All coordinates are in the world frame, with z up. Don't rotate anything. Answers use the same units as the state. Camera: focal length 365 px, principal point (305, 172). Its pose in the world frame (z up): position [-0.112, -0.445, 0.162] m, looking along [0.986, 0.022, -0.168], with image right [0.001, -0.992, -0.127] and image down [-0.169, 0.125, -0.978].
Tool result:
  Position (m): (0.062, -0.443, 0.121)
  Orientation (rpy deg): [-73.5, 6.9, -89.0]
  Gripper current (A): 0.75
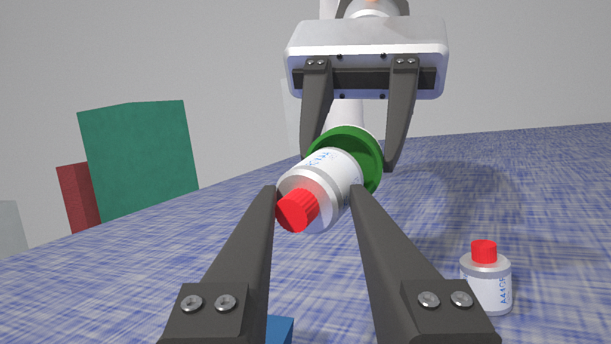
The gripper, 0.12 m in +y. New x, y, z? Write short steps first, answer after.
Now at (0.062, -0.443, 0.121)
Move by (0.000, 0.120, 0.000)
x: 0.062 + 0.000 = 0.062
y: -0.443 + 0.120 = -0.323
z: 0.121 + 0.000 = 0.121
Answer: (0.062, -0.323, 0.121)
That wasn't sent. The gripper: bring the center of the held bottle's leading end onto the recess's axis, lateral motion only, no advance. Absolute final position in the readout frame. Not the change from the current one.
(0.061, -0.445, 0.122)
